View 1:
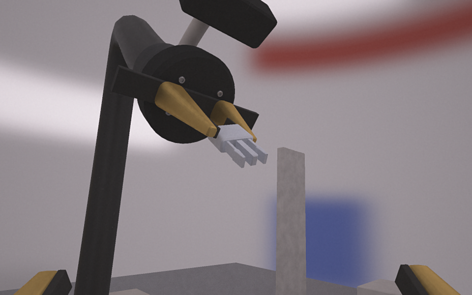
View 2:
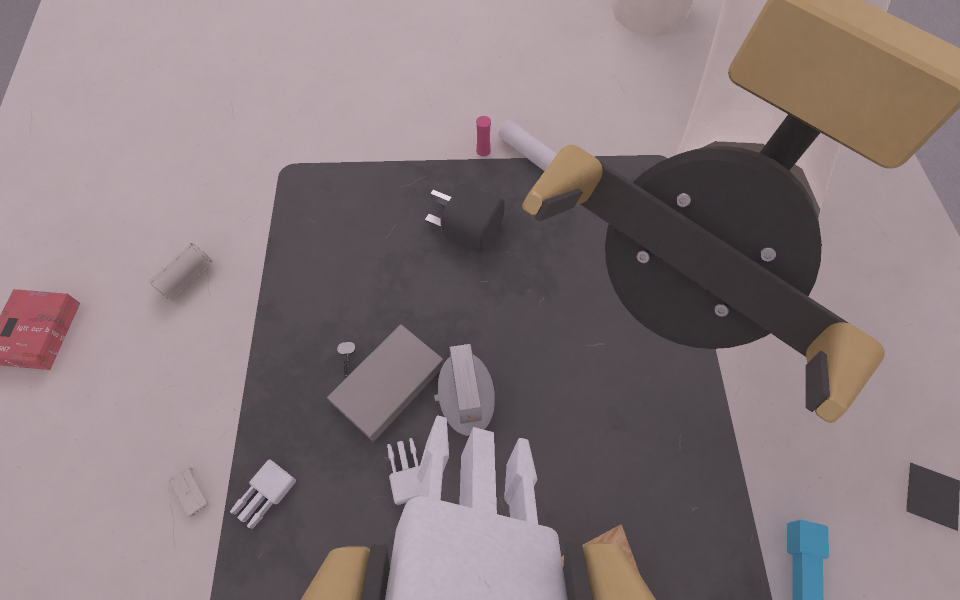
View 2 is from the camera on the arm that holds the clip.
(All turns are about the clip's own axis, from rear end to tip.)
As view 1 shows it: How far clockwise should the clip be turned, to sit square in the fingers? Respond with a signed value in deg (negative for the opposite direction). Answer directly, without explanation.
19.0
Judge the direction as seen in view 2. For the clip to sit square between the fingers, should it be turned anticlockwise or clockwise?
Anticlockwise
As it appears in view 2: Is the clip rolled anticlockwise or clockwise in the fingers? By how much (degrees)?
Clockwise, 19.0°
